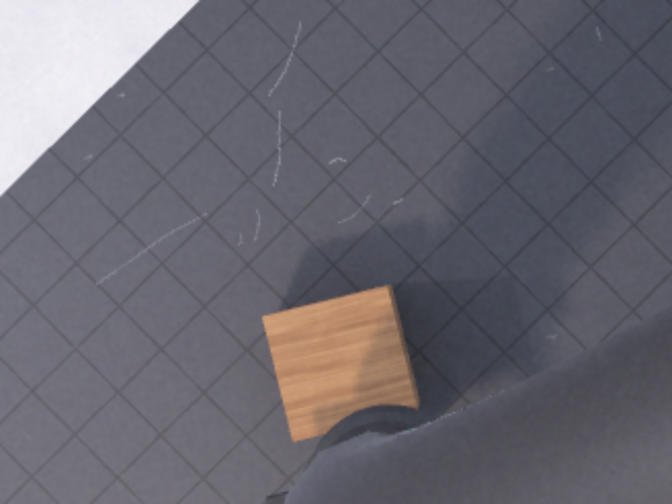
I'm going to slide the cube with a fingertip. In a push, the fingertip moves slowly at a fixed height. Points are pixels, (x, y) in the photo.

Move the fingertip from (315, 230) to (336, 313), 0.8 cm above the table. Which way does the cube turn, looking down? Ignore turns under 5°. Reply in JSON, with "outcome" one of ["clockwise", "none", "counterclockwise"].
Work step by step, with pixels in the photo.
In the photo, it goes mostly down.
The center of mass is at (344, 359). Projected to the push's height, it's at (347, 356).
The push's line passes through the center of mass.
Pushing down, through the center of mass, slides it with almost no turn.
Answer: {"outcome": "none"}
